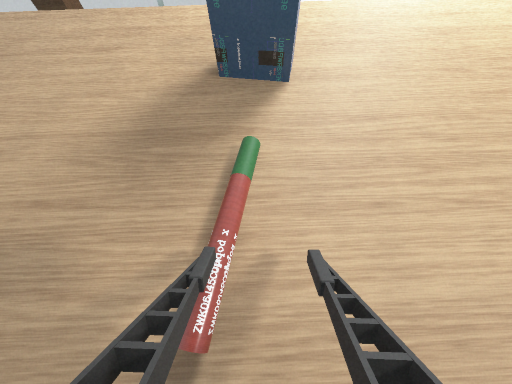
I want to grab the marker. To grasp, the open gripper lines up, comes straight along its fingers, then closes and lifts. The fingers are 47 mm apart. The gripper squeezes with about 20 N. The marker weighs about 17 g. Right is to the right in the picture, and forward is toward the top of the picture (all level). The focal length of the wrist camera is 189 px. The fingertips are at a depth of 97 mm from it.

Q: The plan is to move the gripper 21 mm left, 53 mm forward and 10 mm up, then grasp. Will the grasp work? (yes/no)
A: no
